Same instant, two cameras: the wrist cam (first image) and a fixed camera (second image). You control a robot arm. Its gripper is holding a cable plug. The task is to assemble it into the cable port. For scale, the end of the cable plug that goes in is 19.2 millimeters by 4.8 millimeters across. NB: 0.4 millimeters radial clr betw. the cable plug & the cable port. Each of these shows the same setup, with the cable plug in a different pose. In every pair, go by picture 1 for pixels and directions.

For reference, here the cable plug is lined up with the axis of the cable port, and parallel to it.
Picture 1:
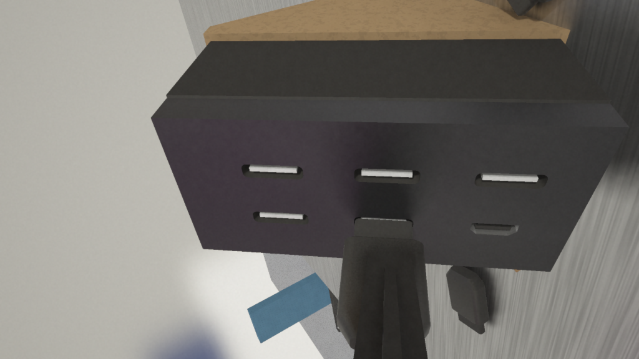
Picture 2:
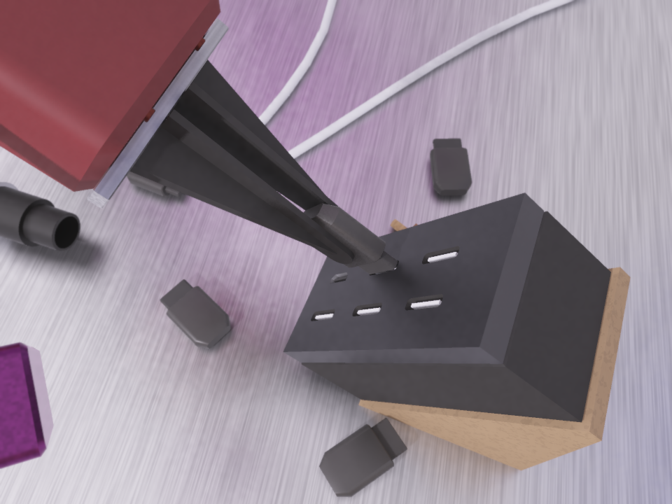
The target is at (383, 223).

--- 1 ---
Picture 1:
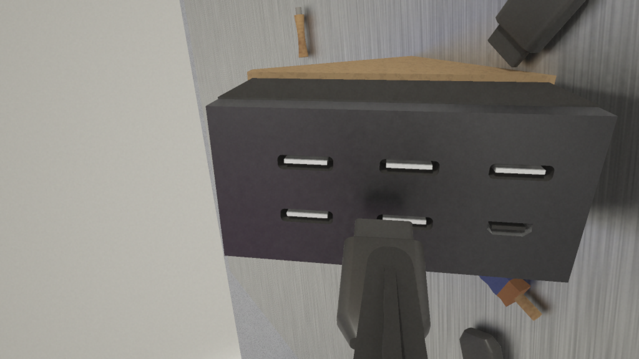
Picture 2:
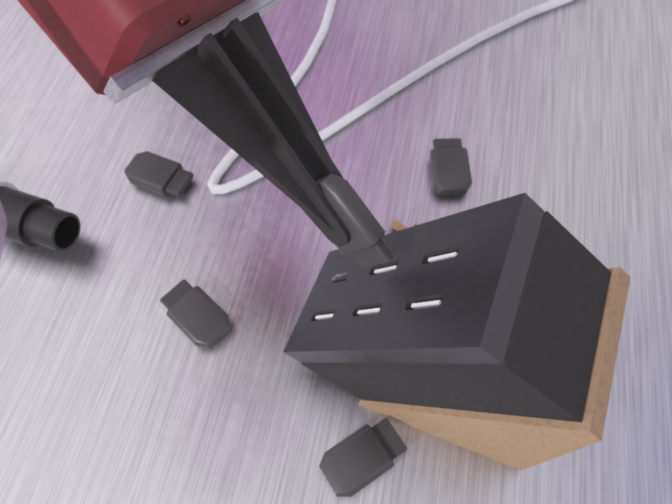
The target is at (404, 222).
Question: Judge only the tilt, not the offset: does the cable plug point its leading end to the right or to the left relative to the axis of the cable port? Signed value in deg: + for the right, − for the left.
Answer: +1
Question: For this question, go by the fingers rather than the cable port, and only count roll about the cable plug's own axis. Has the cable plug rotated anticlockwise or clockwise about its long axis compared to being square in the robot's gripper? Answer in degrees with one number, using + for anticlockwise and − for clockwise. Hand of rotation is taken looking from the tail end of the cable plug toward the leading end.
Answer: 0
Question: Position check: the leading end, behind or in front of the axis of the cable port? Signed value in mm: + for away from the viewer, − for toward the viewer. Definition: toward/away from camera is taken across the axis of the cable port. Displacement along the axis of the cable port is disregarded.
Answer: -4
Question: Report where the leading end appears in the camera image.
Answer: (383, 223)
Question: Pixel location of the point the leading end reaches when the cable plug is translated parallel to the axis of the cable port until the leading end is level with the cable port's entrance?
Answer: (383, 212)
